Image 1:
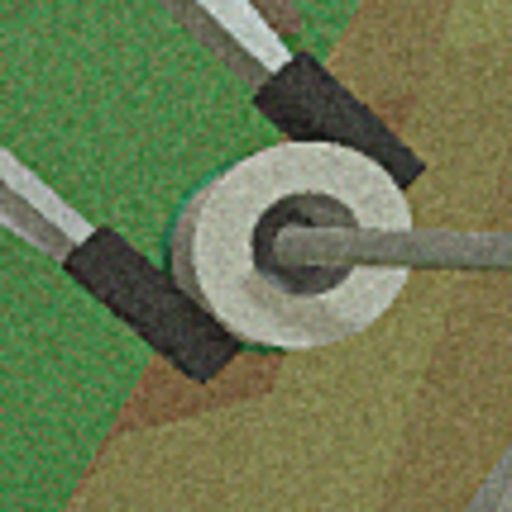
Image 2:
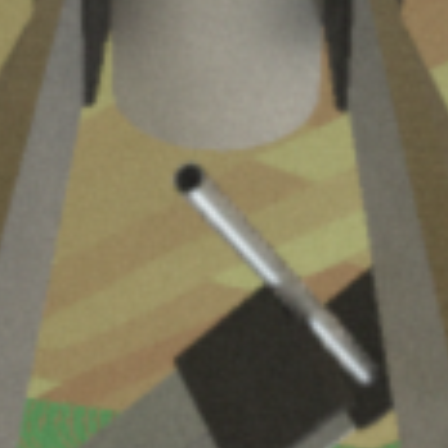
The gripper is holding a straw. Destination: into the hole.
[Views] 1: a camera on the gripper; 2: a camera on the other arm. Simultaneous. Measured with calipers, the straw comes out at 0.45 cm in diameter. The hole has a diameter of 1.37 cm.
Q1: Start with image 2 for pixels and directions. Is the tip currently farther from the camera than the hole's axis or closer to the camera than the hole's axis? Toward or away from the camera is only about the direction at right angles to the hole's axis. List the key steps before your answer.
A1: Tip at [188, 178], hole at [215, 85]
Gap along the axis ≈ 12.9 mm
Pushed straight in, it lands at [189, 96]
Its miss has a component of 11.3 px closer to the camera
Scale that way ≈ 4.59 px/mm
Offset = 11.3 / 4.59 = 2.5 mm
Final answer: closer

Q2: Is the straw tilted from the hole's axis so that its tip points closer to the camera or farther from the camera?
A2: closer

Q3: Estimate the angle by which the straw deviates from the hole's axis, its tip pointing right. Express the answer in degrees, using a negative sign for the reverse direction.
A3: -20
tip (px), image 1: [289, 244]
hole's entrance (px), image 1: [307, 243]
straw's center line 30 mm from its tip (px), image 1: [484, 252]
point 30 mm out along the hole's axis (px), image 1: [352, 232]
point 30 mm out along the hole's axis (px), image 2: [211, 266]
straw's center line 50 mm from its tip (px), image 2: [296, 295]
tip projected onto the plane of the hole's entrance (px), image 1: [273, 248]

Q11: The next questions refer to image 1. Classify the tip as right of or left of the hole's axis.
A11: left
